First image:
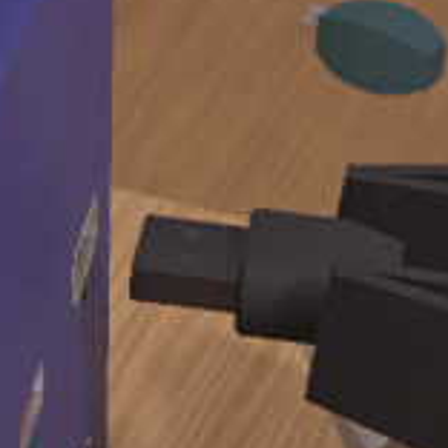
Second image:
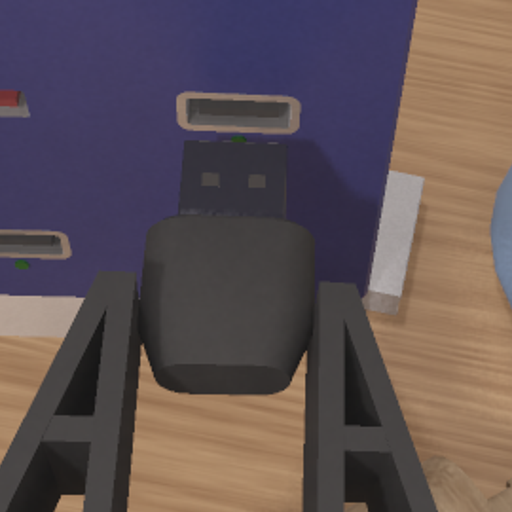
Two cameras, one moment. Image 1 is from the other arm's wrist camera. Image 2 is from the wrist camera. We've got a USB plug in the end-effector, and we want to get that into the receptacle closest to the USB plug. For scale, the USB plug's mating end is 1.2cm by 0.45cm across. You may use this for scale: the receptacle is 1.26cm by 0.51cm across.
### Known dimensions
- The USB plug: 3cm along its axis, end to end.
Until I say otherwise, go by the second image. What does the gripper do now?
It's lined up and straight, so guide it straight in.
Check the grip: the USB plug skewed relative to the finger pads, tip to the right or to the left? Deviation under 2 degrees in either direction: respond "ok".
ok
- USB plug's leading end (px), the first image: (137, 256)
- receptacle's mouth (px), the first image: (84, 250)
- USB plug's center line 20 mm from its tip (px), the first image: (313, 279)
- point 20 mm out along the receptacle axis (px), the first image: (261, 273)
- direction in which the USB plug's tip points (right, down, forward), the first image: [-0.99, -0.12, -0.06]
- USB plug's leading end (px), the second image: (236, 152)
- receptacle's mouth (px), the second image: (238, 113)
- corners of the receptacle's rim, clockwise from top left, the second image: (185, 97), (291, 102), (290, 128), (186, 124)
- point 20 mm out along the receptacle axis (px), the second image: (230, 253)
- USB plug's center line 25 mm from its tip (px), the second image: (225, 340)
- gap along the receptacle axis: 6 mm
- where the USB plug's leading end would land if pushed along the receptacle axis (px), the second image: (238, 112)
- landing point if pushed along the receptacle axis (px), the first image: (84, 249)
